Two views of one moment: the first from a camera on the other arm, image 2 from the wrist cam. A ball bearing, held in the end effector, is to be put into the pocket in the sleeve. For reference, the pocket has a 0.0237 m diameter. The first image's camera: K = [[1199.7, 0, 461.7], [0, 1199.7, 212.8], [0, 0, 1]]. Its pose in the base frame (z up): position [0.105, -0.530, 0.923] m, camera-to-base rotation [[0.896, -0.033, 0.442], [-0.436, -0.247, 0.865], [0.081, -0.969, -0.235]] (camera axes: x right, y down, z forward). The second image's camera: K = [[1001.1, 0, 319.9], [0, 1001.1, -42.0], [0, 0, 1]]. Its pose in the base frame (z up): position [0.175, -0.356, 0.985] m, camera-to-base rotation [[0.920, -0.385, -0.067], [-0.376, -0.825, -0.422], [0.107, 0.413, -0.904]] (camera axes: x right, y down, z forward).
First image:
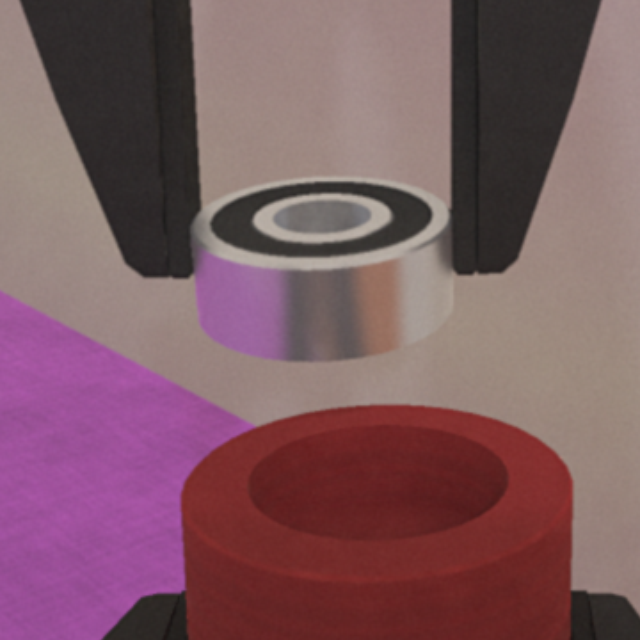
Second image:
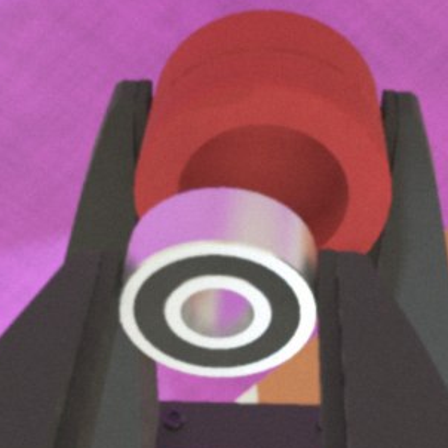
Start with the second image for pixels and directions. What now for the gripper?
Swing the ball bearing's rear end 7 deg toward the viewer, pivoting on its leading end. Shift the ball bearing 4.7 mm to the right and 2.6 mm away from the viewer. Then slide it straight in.
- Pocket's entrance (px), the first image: (378, 476)
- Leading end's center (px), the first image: (326, 303)
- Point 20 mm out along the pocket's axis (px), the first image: (375, 264)
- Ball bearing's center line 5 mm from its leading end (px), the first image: (324, 252)
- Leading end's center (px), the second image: (222, 257)
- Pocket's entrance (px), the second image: (263, 197)
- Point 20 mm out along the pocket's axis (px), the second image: (259, 301)
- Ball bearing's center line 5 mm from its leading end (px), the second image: (219, 290)
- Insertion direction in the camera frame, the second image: [-0.03, -0.40, 0.92]
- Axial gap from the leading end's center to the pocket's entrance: 15.6 mm
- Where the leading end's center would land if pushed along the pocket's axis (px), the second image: (230, 180)
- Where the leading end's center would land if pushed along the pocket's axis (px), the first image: (331, 464)
